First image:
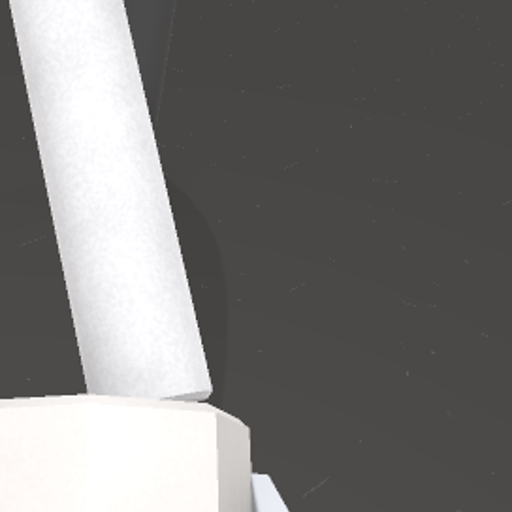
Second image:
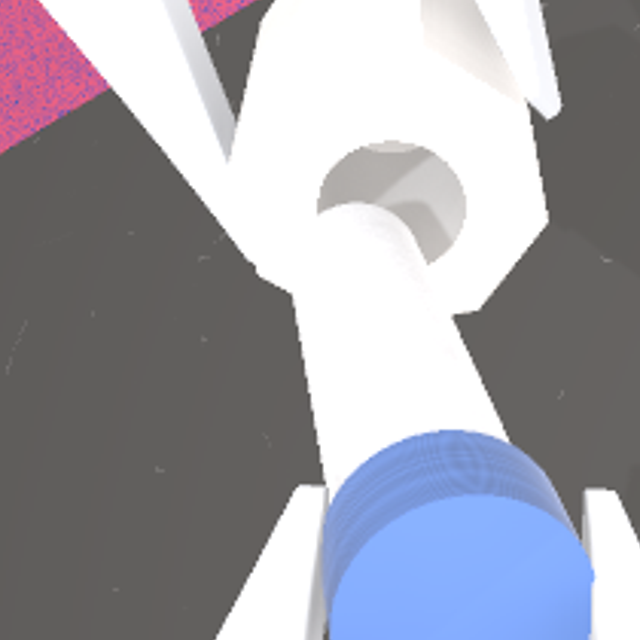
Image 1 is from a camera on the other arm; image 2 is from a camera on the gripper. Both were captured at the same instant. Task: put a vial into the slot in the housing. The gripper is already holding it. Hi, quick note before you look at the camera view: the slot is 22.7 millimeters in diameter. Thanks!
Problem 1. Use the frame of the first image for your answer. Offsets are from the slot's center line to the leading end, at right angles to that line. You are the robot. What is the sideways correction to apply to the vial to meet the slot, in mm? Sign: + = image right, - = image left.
-9.3 mm
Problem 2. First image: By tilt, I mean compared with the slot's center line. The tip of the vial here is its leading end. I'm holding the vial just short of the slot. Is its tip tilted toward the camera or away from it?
Away from the camera.
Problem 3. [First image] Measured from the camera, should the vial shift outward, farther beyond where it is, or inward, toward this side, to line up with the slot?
Inward
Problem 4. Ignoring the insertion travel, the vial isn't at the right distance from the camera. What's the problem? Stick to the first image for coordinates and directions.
It's too far from the camera.
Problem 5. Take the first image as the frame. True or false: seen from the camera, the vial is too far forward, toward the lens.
False
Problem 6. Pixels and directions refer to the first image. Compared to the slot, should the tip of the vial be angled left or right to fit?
Left.
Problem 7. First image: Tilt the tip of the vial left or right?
Left
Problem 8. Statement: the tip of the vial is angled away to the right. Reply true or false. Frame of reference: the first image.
true
